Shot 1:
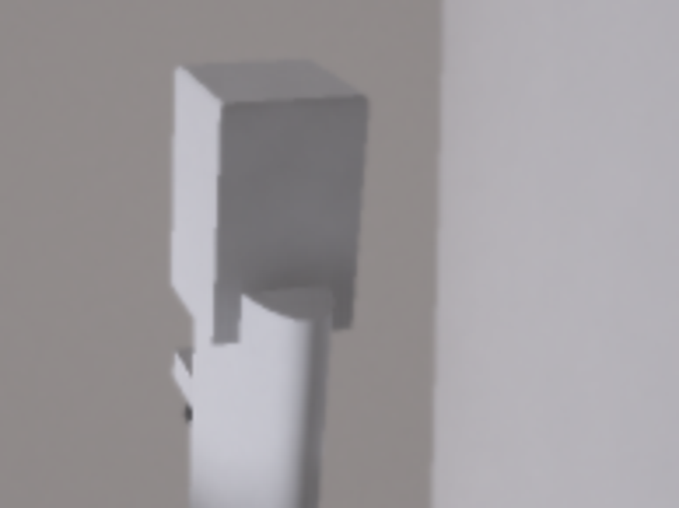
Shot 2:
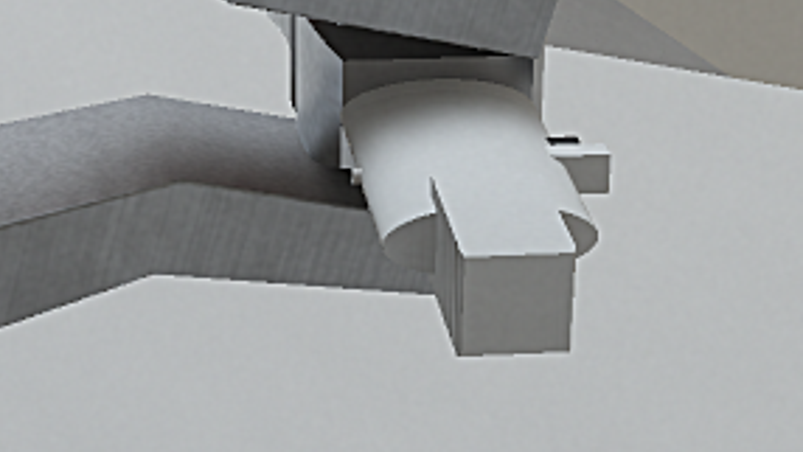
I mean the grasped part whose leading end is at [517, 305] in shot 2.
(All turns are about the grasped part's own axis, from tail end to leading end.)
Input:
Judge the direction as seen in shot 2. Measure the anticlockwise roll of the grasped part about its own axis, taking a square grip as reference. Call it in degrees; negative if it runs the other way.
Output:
15
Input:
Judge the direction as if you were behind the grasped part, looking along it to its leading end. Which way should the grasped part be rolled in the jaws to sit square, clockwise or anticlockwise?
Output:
anticlockwise
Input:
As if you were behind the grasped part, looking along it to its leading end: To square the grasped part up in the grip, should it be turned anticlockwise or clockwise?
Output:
anticlockwise
